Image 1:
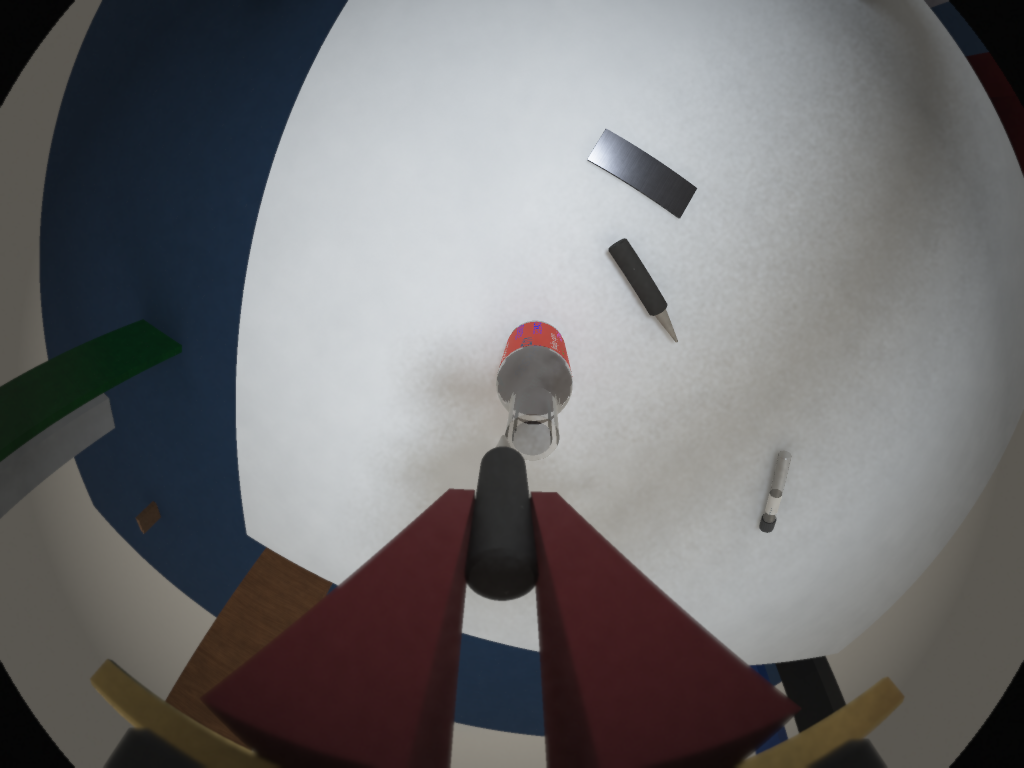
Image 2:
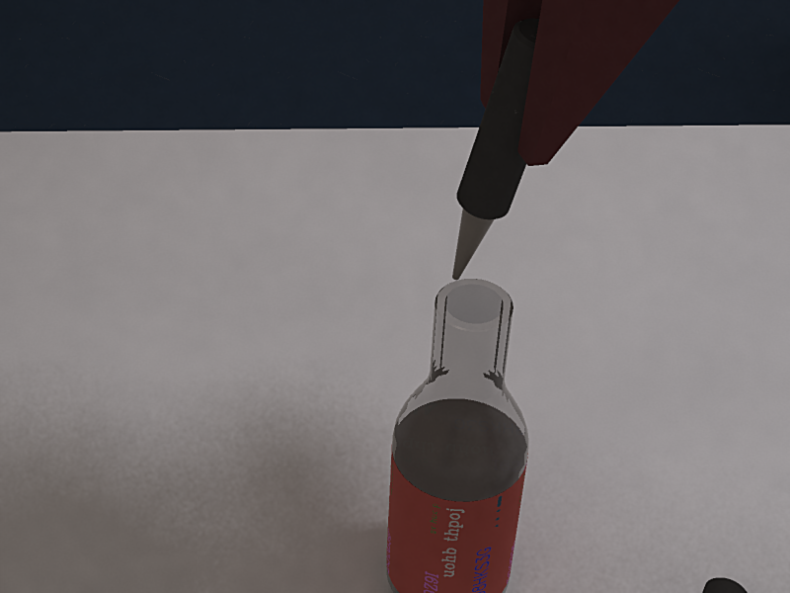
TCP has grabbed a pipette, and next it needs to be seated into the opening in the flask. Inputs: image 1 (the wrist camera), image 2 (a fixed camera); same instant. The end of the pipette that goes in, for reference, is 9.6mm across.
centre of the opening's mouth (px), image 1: (532, 438)
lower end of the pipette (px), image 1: (503, 437)
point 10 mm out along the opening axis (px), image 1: (531, 453)
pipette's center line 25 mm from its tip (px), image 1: (503, 465)
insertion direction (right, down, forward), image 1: [0.07, -0.38, 0.92]
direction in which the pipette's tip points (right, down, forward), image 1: [-0.02, -0.21, 0.98]
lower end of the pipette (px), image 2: (455, 277)
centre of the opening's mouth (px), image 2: (474, 303)
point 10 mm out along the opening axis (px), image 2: (477, 275)
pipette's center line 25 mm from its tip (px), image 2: (481, 206)
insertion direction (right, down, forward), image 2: [-0.03, 0.74, 0.67]
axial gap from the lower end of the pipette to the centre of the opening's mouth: 0 mm
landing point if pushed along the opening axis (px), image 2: (455, 278)
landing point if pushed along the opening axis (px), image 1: (503, 436)
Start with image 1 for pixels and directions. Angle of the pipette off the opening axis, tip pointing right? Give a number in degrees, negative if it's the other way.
-4
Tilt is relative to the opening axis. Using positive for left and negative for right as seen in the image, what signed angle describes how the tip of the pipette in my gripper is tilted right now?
4°
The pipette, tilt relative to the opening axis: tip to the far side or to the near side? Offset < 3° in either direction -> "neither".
far side
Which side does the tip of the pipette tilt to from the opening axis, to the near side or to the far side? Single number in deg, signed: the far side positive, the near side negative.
11
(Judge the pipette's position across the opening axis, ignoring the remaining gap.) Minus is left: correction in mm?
11 mm
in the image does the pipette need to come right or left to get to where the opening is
right
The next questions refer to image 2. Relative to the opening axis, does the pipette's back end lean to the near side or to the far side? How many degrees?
1° to the far side
